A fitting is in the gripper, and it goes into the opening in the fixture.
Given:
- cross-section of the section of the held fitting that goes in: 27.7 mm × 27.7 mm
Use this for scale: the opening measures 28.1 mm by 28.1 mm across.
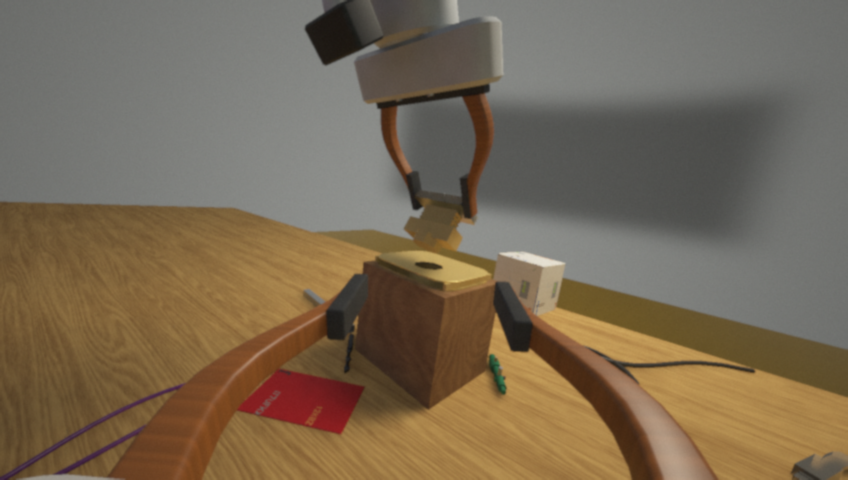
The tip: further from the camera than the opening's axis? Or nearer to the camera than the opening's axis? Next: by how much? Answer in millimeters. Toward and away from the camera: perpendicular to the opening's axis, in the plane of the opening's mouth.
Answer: Hard to tell from this view: probably between 14.0 mm nearer and 3.0 mm further. A closer look or another angle would help.
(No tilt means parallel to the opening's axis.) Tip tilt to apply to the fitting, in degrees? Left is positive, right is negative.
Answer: -19°
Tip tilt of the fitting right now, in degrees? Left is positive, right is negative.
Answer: +19°
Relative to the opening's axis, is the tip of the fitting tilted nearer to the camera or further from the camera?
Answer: Nearer
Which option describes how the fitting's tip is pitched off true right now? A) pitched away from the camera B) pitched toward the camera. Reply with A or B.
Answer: B
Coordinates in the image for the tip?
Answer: (425, 246)
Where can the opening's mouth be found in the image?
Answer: (428, 265)
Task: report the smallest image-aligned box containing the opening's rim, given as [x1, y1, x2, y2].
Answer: [414, 261, 442, 269]
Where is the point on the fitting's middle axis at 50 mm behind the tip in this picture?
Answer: (447, 204)
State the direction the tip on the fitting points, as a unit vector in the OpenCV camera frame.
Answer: [-0.45, 0.86, -0.24]
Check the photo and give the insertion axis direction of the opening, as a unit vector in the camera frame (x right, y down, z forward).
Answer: [-0.13, 0.98, 0.16]
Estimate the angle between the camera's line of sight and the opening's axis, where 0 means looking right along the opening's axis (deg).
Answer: 76°
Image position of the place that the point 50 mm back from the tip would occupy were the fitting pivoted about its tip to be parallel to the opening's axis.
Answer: (432, 195)
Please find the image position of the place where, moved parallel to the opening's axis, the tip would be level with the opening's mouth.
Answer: (422, 265)
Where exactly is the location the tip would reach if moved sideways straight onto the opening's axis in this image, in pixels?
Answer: (431, 246)
